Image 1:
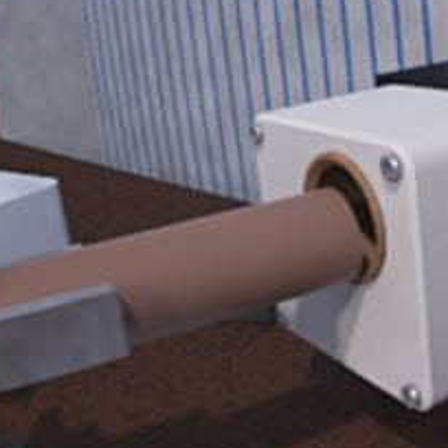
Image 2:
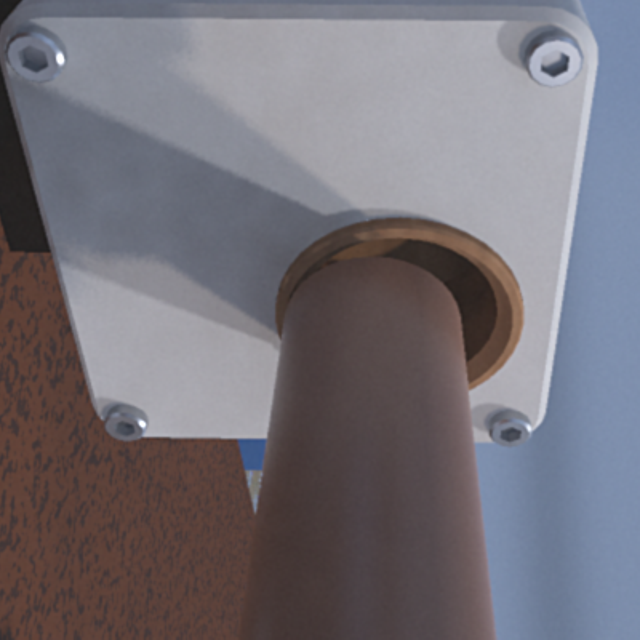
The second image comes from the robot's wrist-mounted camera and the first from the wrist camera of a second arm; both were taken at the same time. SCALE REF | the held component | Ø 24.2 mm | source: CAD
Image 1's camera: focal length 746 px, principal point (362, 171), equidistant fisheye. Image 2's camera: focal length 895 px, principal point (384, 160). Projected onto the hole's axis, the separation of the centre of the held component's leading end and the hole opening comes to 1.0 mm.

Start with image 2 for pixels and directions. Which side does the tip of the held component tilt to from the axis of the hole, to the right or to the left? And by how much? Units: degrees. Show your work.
Tip at (372, 328)
30 mm back along its center line: (369, 513)
If it were straight, that would be at (364, 525)
The difference has a component of 5.2 px to the right
At about 9.24 px/mm, that's 5.2 / 9.24 = 0.6 mm
Its rear end leans asin(0.6 / 30) = 1° that way, so its tip points to the left
=> left, 1°
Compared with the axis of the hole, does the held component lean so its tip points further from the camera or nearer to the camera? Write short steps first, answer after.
If it were straight, the held component would be seen about 45° from end-on
It's seen about 41° from end-on
Its rear end leans 45 - 41 = 4° nearer to the camera, so its tip points further from the camera
=> further
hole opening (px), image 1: (338, 220)
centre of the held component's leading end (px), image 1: (336, 234)
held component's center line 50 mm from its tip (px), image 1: (144, 287)
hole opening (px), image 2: (399, 324)
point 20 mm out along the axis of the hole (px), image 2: (398, 443)
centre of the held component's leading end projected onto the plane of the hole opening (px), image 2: (372, 322)
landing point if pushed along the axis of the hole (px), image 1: (339, 233)
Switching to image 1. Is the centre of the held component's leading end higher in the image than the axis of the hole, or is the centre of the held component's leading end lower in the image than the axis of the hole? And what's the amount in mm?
lower, 3.3 mm
